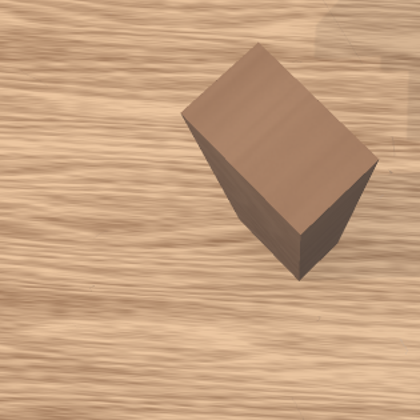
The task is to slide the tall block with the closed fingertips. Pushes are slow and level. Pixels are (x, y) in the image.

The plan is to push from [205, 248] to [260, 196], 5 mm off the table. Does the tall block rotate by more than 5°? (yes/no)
yes
